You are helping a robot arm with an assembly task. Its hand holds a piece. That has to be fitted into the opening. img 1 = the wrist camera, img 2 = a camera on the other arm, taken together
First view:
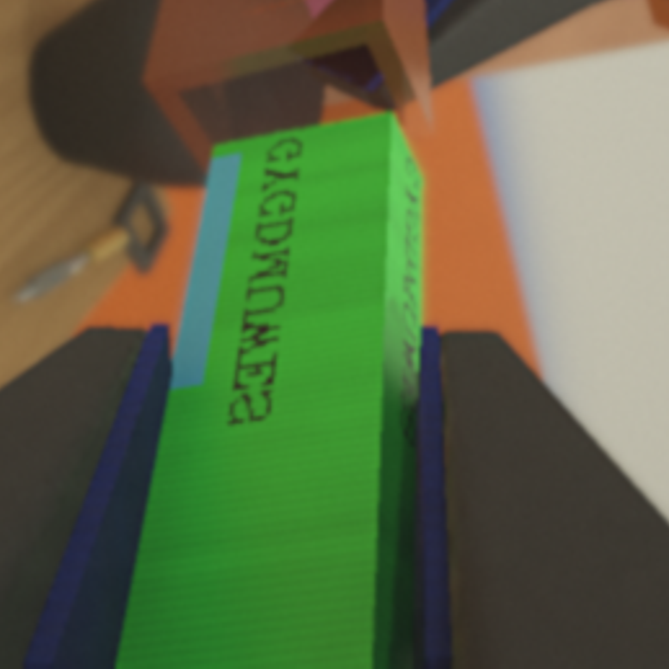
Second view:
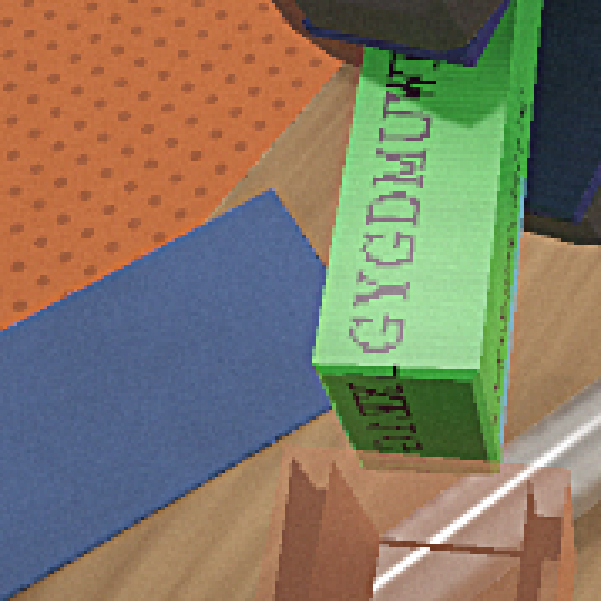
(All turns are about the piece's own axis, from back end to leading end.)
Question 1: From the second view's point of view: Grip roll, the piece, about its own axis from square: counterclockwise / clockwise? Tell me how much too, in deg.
Clockwise, 18.7 degrees
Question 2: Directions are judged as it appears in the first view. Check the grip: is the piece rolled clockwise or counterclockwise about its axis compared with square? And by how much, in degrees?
Counterclockwise, 18.7 degrees
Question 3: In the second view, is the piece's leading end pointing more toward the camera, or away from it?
Toward
